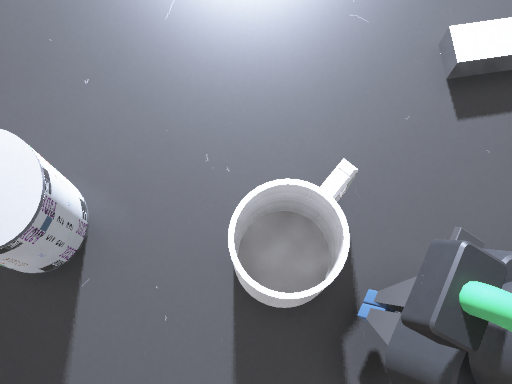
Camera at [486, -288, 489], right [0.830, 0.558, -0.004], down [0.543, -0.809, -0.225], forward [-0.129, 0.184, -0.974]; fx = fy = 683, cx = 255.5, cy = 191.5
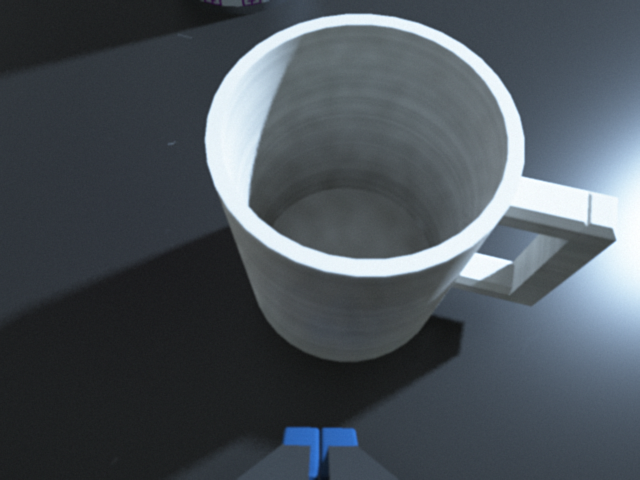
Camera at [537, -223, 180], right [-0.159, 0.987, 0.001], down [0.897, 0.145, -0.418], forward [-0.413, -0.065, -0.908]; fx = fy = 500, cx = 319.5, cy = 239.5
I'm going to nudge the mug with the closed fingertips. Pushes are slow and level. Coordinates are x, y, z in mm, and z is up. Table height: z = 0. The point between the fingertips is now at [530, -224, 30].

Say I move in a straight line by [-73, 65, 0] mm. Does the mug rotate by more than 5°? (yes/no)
yes

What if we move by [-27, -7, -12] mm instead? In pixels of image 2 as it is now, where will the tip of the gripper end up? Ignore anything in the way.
[311, 352]
